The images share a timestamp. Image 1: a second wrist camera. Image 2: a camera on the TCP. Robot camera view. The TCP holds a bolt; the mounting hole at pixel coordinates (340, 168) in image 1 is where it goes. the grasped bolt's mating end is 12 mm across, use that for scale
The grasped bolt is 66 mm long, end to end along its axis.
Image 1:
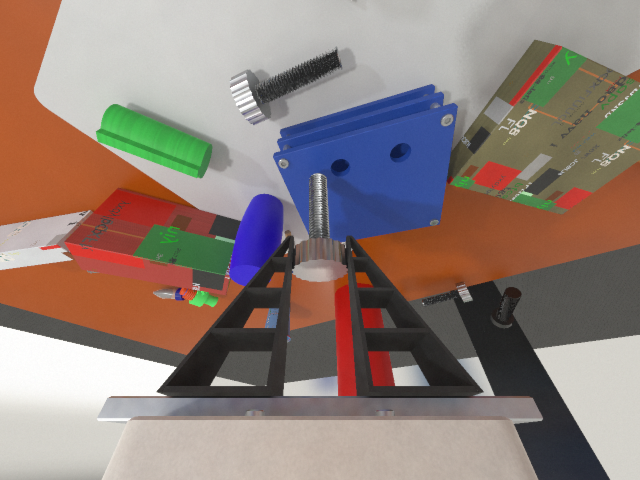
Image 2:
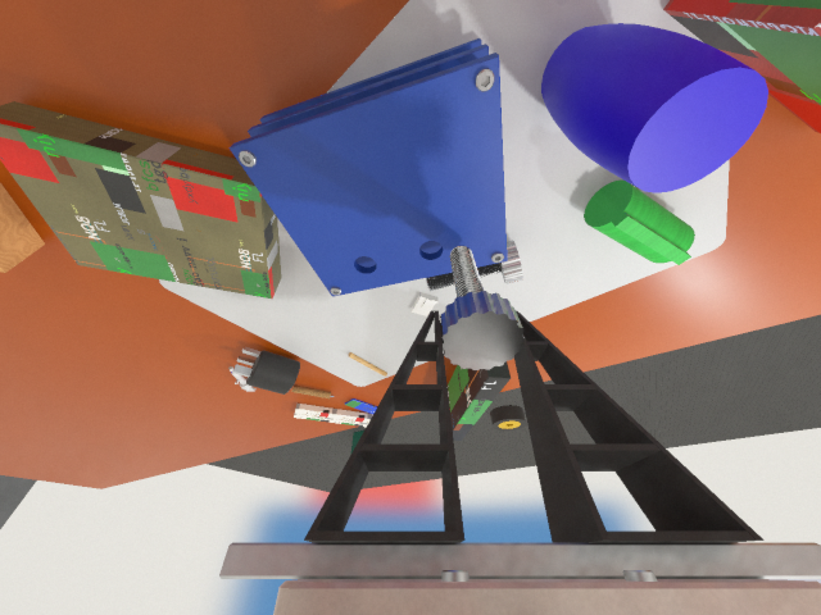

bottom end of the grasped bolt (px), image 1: [318, 179]
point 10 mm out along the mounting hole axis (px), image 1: [341, 176]
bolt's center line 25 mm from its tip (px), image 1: [318, 209]
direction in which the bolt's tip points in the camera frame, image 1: [-0.02, -0.85, 0.52]
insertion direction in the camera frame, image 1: [0.00, -0.74, 0.67]
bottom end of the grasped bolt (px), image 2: [460, 255]
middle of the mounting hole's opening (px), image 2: [431, 250]
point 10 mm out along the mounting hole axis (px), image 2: [432, 262]
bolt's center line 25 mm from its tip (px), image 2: [467, 280]
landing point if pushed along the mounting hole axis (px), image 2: [459, 245]
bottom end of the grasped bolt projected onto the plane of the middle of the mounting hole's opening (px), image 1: [318, 172]

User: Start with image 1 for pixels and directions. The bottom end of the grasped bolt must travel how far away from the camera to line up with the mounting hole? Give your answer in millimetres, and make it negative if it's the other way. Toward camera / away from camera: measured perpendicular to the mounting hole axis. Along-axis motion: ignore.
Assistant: -2.3

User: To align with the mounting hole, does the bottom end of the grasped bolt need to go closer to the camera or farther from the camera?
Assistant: closer

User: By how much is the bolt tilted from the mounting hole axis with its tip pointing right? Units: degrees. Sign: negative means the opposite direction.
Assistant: 0

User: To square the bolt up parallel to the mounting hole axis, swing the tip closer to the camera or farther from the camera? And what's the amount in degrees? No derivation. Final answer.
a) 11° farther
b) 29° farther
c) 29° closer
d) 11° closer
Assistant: a

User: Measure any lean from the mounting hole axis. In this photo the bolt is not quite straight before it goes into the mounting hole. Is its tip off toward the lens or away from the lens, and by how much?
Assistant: Toward the lens, 11°
